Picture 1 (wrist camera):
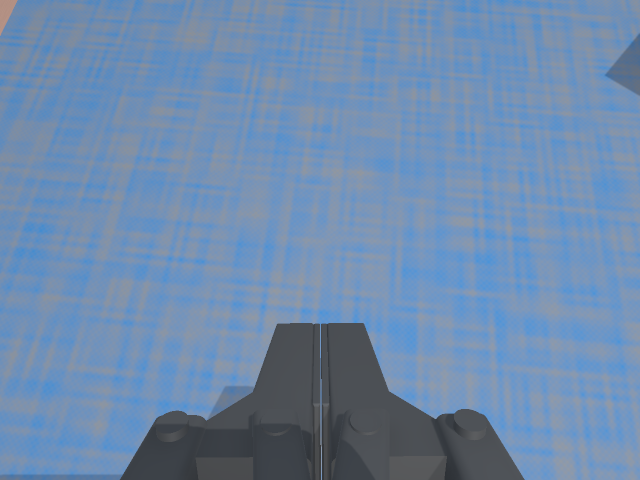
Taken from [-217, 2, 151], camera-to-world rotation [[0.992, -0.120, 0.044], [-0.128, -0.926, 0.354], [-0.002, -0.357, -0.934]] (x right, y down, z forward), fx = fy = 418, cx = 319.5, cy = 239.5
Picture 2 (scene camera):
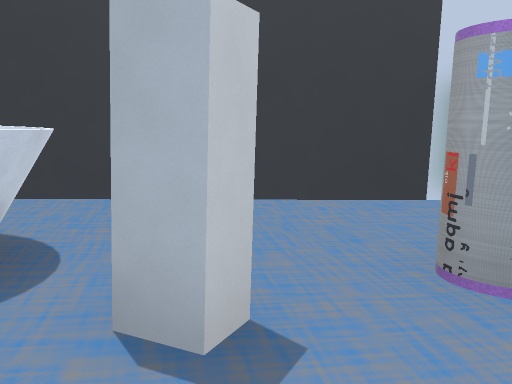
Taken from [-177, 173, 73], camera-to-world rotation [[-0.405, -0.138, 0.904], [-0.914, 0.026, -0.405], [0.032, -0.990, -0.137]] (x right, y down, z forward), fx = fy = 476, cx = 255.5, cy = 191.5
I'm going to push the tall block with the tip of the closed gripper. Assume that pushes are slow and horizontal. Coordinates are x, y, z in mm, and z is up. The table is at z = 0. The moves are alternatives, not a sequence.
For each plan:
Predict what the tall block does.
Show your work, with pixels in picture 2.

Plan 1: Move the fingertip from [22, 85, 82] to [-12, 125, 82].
Center of mass: [185, 172]
Path: [256, 107] to [192, 99]
The push is 82 mm up, and the edge of the base is 17 mm past the center of mass.
Tipping takes table friction over about 0.2, and most tables have more.
Answer: It starts to tip over.

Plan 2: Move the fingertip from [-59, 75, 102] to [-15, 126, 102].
Center of mass: [185, 172]
Path: [398, 33] to [192, 37]
The push is 102 mm up, and the edge of the base is 20 mm past the center of mass.
Tipping takes table friction over about 0.2, and most tables have more.
Answer: It starts to tip over.
